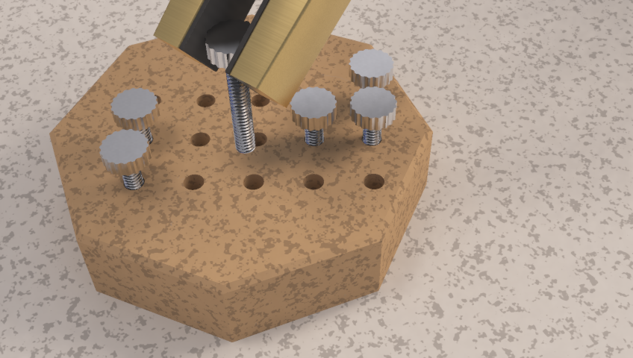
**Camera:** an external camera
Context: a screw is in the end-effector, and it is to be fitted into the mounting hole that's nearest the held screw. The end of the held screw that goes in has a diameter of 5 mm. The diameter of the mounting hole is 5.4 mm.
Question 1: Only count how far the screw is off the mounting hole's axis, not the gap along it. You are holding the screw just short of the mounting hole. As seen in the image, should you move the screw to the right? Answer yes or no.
Yes
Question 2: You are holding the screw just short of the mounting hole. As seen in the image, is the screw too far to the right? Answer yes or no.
No
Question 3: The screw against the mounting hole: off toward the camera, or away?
away
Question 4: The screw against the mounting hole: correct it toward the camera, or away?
toward the camera
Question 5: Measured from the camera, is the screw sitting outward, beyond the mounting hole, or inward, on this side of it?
Outward
